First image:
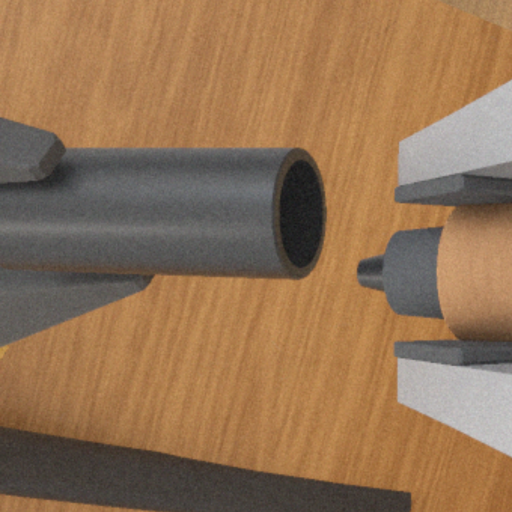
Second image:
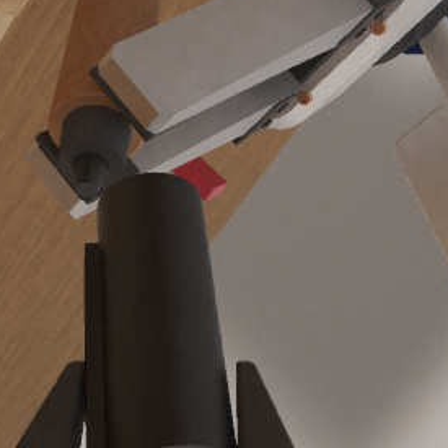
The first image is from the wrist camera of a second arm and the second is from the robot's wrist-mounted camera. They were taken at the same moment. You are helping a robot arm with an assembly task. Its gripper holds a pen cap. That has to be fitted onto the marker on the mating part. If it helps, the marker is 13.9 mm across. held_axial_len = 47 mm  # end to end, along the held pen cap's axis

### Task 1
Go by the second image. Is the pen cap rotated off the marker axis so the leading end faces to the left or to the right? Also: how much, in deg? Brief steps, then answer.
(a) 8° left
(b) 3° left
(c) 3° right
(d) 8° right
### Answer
Leading end at [149, 206]
30 mm back along its center line: [162, 360]
If it were straight, that would be at [135, 355]
The difference has a component of 27.4 px to the right
At about 6.57 px/mm, that's 27.4 / 6.57 = 4.2 mm
Its tail end leans asin(4.2 / 30) = 8° that way, so its leading end points to the left
So: a
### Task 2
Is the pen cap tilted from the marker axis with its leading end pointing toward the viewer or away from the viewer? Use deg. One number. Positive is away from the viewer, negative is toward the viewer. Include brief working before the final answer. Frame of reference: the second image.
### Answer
Leading end at [149, 206]
30 mm back along its center line: [162, 360]
If it were straight, that would be at [135, 355]
The difference has a component of 4.0 px away from the viewer
At about 3.74 px/mm, that's 4.0 / 3.74 = 1.1 mm
Its tail end leans asin(1.1 / 30) = 2° that way, so its leading end points toward the viewer
So: -2
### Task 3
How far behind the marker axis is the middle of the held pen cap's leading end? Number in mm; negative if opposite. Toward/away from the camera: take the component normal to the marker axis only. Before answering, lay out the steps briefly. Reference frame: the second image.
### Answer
The second image: leading end at [149, 206], marker at [86, 190]
The first image: leading end at [302, 214], marker at [363, 273]
Let g be the gap along the axis, d the offset away from the second image's camera, and s the offset to the right in the second image
s ≈ 11.8 mm
In the second image it looks 1.1 mm out along the axis: 0.74 g + 0.67 d - 0.03 s = 1.1
In the first image it looks -8.4 mm across the axis (down is positive): 0.88 d - 0.47 s = -8.4
Solving: g = 4.9 mm, d = -3.2 mm
So: -3.2
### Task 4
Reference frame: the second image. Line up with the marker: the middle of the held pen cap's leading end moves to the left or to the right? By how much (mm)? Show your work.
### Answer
Leading end at [149, 206], marker at [86, 190]
Gap along the axis ≈ 5.1 mm
Pushed straight on, it lands at [151, 185]
Its miss has a component of 64.1 px to the right
Scale that way ≈ 5.45 px/mm
Offset = 64.1 / 5.45 = 11.8 mm
So: left, 11.8 mm
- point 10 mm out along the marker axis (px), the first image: [305, 273]
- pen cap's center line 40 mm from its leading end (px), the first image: [57, 209]
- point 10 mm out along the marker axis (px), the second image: [79, 232]
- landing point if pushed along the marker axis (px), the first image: [333, 213]
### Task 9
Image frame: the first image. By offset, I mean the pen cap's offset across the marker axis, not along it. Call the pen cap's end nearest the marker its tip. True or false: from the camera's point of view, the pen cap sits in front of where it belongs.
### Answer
True
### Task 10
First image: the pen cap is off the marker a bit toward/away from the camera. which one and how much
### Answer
toward, 8.5 mm
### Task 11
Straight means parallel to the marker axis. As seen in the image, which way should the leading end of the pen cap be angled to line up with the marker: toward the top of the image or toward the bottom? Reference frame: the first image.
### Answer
top
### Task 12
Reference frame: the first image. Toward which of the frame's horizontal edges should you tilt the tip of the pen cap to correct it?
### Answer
Toward the top edge
